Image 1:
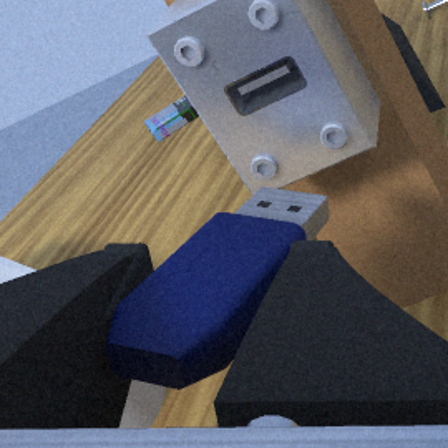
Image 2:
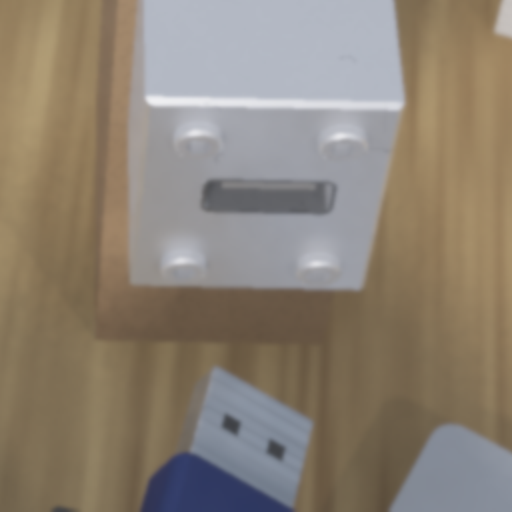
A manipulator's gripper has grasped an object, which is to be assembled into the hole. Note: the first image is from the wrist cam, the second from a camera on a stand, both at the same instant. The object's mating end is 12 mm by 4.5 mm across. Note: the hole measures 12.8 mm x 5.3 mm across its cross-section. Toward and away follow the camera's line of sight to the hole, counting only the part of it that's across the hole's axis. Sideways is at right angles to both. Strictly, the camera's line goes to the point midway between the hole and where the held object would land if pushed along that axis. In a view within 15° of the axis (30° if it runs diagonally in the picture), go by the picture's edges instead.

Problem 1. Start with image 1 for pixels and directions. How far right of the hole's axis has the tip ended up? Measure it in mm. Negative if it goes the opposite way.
+10.8
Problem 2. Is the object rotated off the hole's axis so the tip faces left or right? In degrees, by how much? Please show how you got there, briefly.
Tip at [295, 202]
30 mm back along its center line: [201, 304]
If it were straight, that would be at [267, 313]
The difference has a component of 64.8 px left
At about 7.62 px/mm, that's 64.8 / 7.62 = 8.5 mm
Its rear end leans asin(8.5 / 30) = 16° that way, so its tip points right
Answer: right, 16 deg
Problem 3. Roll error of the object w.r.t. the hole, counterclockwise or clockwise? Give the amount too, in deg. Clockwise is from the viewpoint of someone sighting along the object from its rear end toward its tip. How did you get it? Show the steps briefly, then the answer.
Across its tip, its midline runs from [263, 197] to [329, 207]
Matched to the hole, that would run from [267, 211] to [325, 193]
So it's rolled about 25° clockwise
Answer: clockwise, 25 deg
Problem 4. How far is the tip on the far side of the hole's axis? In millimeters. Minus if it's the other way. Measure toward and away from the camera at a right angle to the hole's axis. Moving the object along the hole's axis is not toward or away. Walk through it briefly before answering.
Image 1: tip at [295, 202], hole at [265, 86]
Image 2: tip at [254, 402], hole at [268, 196]
Let g be the gap along the axis, d the offset away from image 1's camera, and s the offset to the right in image 1
s ≈ 10.8 mm
In image 1 it looks 15.0 mm out along the axis: 0.4 g + 0.91 d - 0.09 s = 15.0
In image 2 it looks 20.6 mm out along the axis: 0.84 g + 0.32 d + 0.44 s = 20.6
Solving: g = 14.6 mm, d = 11.1 mm
Answer: +11.1
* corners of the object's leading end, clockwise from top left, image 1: [261, 185], [328, 195], [330, 219], [264, 209]
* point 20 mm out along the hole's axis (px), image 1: [244, 136]
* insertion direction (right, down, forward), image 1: [0.00, -0.56, 0.83]
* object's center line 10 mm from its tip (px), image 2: [233, 482]
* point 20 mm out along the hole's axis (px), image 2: [278, 373]
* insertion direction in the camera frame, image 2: [0.00, -0.72, 0.69]
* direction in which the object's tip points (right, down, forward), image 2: [0.26, -0.58, 0.77]
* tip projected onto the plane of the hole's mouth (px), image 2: [248, 275]
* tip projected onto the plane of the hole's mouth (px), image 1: [306, 162]
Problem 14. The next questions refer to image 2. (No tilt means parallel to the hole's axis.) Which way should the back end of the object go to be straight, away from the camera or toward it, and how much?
Away from the camera, 10 degrees.
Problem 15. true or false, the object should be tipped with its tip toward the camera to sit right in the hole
true
